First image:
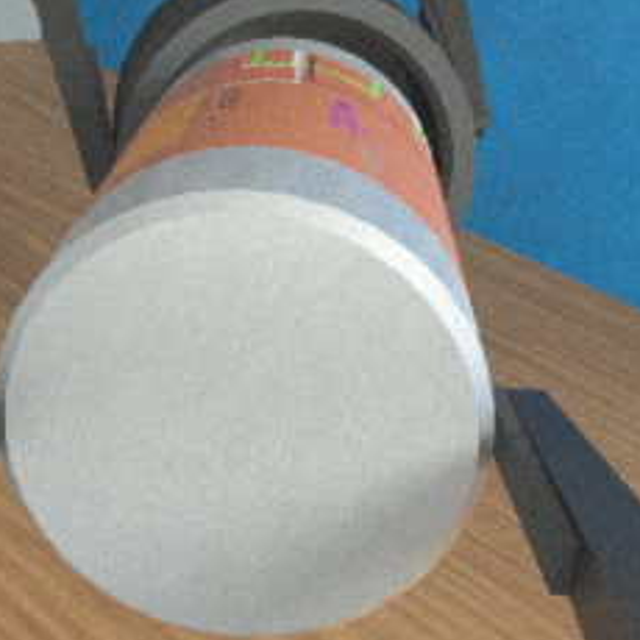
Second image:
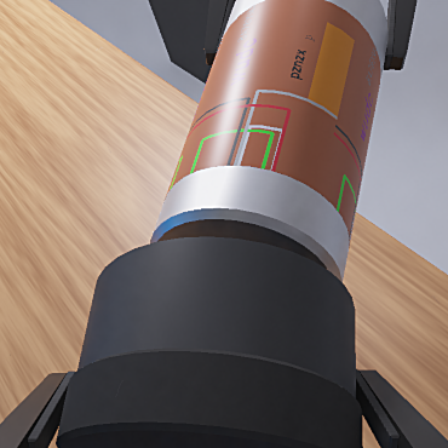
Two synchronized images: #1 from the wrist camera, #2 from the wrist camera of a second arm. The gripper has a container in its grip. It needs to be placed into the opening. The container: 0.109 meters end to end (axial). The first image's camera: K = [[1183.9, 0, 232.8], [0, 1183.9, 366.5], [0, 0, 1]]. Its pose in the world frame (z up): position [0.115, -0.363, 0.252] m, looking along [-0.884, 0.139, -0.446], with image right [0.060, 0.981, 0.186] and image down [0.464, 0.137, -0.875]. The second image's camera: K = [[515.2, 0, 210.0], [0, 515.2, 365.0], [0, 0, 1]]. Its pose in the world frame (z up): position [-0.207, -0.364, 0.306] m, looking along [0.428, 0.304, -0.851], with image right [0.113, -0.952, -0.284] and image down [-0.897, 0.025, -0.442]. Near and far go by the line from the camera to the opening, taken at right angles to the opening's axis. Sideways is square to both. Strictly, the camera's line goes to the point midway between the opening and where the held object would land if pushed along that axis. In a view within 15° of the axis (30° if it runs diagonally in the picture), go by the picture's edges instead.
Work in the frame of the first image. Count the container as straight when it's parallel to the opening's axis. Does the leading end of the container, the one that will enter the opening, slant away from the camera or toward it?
away
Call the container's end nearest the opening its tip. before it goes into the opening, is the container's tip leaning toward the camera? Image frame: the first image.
no
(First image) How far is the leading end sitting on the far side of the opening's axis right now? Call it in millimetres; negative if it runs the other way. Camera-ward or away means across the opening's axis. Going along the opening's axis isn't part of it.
-2.1
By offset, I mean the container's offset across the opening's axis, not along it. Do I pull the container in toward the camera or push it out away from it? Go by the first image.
Push it out away from the camera, 2.1 mm.
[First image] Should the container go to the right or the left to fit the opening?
It should go to the right.
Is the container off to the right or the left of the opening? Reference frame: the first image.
It's off to the left.
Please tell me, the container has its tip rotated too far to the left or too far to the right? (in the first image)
Too far to the right.
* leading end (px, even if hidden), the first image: (282, 189)
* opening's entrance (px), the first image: (297, 172)
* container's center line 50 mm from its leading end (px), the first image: (267, 272)
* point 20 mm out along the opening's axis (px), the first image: (309, 200)
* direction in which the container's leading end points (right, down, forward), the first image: [0.09, -0.41, 0.91]
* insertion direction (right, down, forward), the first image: [-0.07, -0.42, 0.91]
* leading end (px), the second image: (241, 279)
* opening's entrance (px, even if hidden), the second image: (222, 315)
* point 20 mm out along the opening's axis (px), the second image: (228, 260)
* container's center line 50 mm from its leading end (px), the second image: (274, 157)
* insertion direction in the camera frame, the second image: [-0.10, 0.92, -0.38]
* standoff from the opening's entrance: 12.9 mm
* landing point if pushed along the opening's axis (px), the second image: (238, 315)
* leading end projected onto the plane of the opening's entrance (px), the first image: (275, 172)
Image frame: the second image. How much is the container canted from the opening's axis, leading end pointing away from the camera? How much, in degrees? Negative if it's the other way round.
1
